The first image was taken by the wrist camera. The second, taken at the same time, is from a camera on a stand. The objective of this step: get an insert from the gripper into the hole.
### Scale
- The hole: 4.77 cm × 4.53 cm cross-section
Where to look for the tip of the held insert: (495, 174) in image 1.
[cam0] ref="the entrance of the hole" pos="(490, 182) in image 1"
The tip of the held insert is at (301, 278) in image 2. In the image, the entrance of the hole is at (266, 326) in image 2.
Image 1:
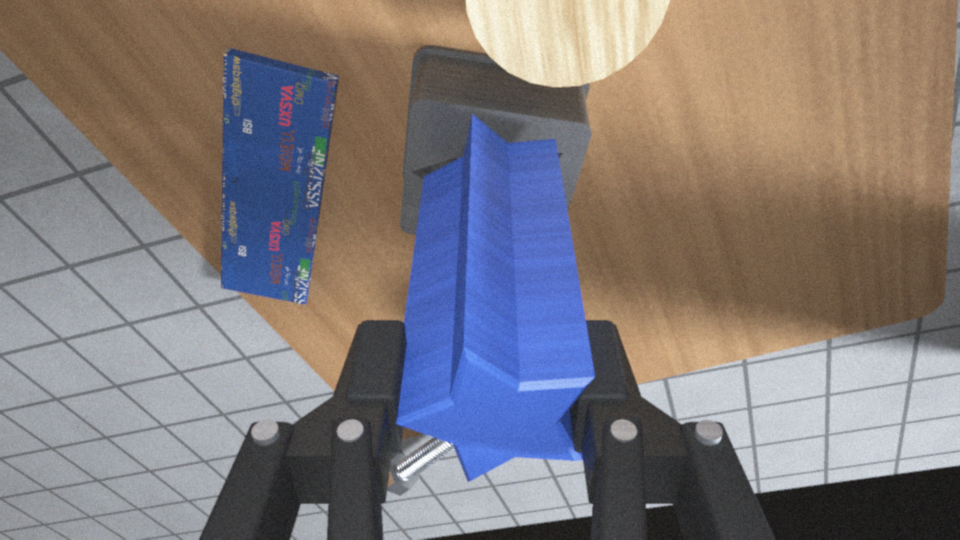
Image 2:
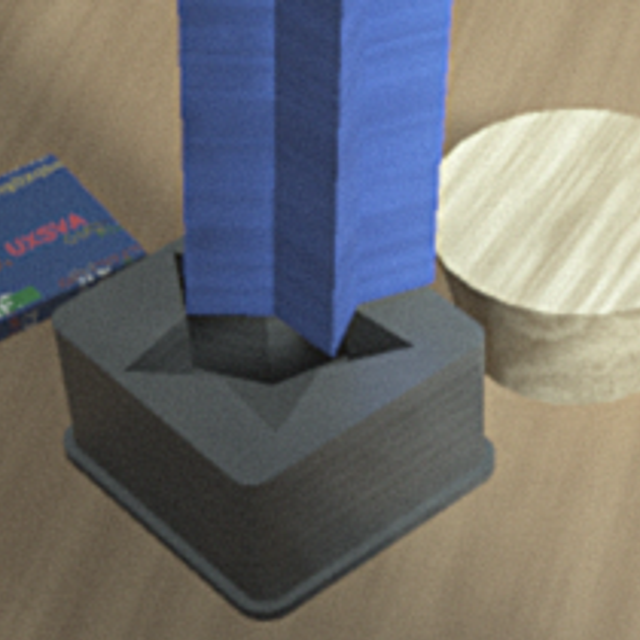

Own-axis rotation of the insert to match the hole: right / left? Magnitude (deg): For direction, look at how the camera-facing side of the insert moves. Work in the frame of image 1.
right, 9°
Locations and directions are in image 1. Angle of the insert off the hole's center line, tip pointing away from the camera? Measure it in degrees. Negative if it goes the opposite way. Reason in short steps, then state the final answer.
Tip at (495, 174)
50 mm back along its center line: (497, 278)
If it were straight, that would be at (494, 292)
The difference has a component of 13.3 px towards the camera
At about 2.84 px/mm, that's 13.3 / 2.84 = 4.7 mm
Its back end leans asin(4.7 / 50) = 5° that way, so its tip points away from the camera
Answer: 5
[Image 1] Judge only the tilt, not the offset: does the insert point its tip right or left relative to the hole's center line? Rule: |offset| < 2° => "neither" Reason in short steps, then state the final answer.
Tip at (495, 174)
50 mm back along its center line: (497, 278)
If it were straight, that would be at (494, 292)
The difference has a component of 2.8 px right
At about 4.02 px/mm, that's 2.8 / 4.02 = 0.7 mm
Its back end leans asin(0.7 / 50) = 1° that way, so its tip points left
Answer: neither
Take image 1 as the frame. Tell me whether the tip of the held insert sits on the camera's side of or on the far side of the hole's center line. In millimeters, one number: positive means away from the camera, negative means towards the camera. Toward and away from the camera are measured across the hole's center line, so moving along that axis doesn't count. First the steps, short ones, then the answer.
Image 1: tip at (495, 174), hole at (490, 182)
Image 2: tip at (301, 278), hole at (266, 326)
Let g be the gap along the axis, d the offset away from image 1's camera, and s the offset to the right in image 1
s ≈ 1.6 mm
In image 1 it looks -2.5 mm out along the axis: 0.6 g + 0.8 d = -2.5
In image 2 it looks 7.1 mm out along the axis: 0.74 g - 0.47 d - 0.48 s = 7.1
Solving: g = 5.9 mm, d = -7.5 mm
Answer: -7.5
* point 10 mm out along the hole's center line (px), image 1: (489, 202)
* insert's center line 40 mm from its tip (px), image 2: (305, 67)
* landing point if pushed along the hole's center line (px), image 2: (303, 305)
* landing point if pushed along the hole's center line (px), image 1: (495, 163)
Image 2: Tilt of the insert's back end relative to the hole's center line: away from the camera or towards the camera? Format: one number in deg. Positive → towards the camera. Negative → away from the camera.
-3
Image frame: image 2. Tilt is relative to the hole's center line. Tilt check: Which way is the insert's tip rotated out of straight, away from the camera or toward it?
The tip is rotated 3° toward the camera.
